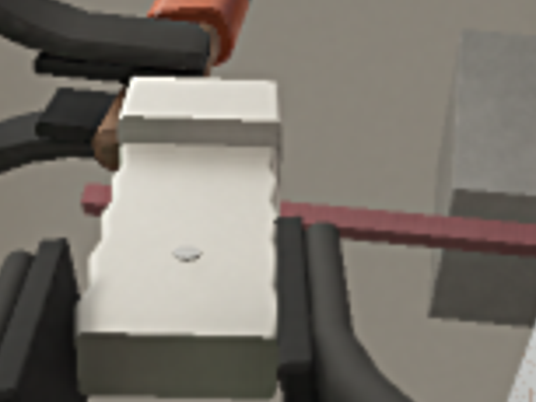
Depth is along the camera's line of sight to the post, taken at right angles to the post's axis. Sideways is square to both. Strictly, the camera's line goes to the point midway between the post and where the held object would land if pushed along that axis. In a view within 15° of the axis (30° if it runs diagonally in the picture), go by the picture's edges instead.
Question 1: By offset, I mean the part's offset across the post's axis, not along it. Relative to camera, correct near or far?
Far
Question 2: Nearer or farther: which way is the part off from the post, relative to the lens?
Nearer
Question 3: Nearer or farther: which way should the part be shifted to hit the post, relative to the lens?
Farther
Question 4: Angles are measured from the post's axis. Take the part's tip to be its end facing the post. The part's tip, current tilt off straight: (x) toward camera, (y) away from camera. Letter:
y
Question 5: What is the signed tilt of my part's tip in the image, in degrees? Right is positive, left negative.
-4.6°
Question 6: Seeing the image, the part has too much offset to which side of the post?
The right
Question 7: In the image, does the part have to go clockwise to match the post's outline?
No.
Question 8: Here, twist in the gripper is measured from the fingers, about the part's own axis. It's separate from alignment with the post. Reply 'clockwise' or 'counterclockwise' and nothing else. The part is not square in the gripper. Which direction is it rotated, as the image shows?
clockwise
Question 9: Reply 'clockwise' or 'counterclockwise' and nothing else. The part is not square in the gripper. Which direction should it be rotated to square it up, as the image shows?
counterclockwise
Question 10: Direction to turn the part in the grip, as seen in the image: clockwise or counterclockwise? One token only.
counterclockwise
